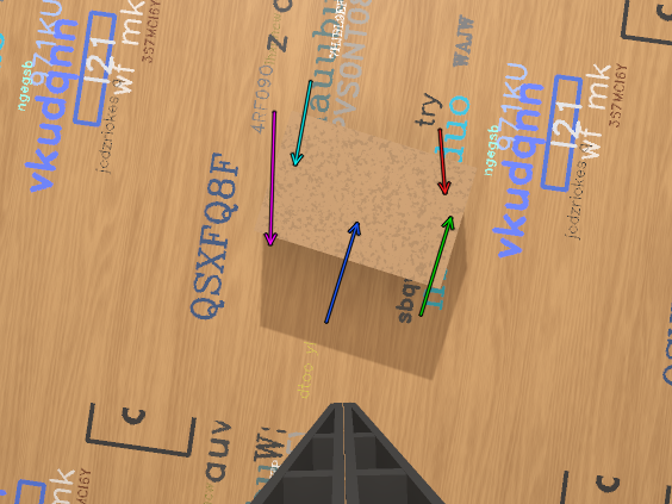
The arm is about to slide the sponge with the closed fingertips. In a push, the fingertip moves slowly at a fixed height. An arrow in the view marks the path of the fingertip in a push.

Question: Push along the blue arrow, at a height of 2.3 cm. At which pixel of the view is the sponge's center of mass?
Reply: [364, 201]

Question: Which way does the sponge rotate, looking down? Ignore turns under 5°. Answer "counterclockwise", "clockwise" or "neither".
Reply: neither
